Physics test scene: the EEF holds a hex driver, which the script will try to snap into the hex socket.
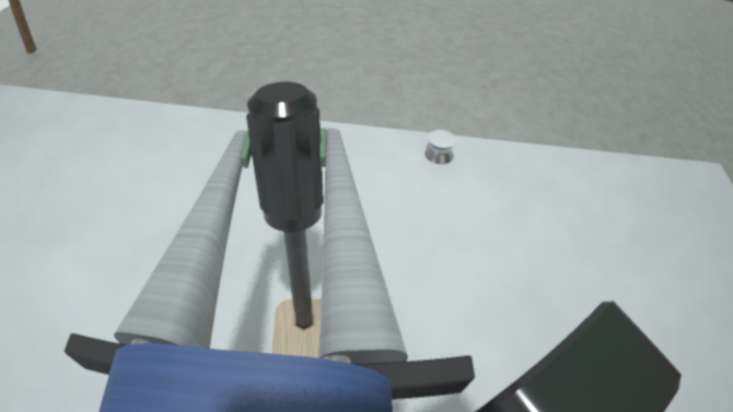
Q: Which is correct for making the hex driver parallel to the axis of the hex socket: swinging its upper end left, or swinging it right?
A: Left
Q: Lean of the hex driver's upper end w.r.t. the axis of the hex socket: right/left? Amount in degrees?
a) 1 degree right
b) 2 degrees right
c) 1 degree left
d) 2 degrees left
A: b
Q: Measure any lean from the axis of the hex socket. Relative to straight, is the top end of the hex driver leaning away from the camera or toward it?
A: It leans 8 degrees away from the camera.
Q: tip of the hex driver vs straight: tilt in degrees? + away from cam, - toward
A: -8°
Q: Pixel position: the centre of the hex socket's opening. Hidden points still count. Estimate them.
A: (304, 320)
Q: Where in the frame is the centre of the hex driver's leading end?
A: (304, 319)
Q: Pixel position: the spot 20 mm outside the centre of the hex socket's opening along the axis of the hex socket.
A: (301, 302)
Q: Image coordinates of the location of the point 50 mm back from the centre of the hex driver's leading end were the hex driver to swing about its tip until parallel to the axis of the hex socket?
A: (295, 267)
